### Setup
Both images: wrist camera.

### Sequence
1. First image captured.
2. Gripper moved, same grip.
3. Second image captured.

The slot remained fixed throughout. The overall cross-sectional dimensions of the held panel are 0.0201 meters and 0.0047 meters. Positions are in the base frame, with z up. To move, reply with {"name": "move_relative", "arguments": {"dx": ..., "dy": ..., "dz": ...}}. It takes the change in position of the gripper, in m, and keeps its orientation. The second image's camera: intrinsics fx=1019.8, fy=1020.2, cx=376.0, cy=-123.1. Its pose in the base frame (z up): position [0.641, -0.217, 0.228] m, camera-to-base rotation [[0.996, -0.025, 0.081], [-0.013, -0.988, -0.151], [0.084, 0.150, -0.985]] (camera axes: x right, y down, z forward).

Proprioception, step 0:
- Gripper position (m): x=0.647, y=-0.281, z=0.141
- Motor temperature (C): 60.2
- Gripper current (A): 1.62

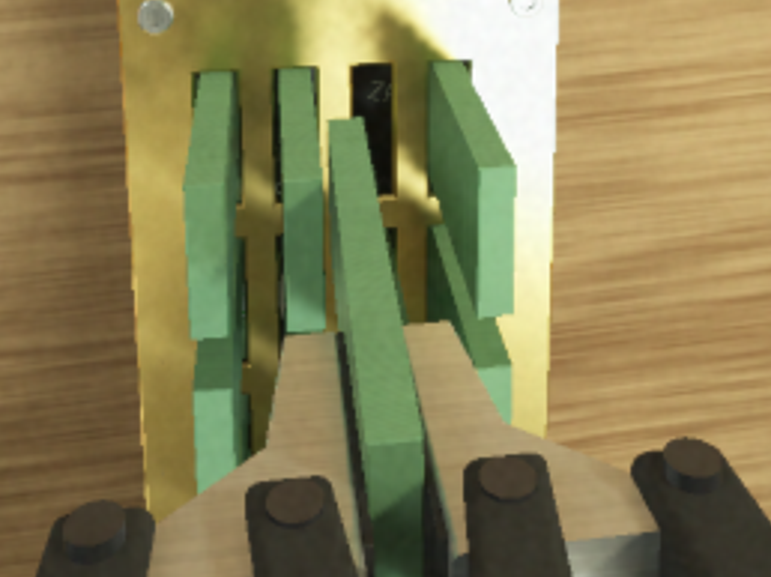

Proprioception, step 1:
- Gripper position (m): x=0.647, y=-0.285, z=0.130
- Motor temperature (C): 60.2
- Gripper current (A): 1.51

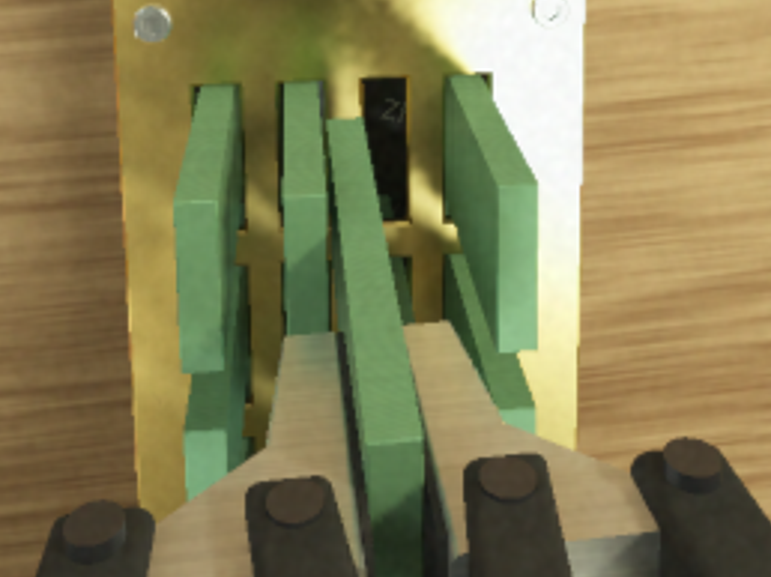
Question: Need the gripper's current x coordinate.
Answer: 0.647 m

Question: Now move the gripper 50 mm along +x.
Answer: {"name": "move_relative", "arguments": {"dx": 0.050, "dy": 0.000, "dz": 0.000}}
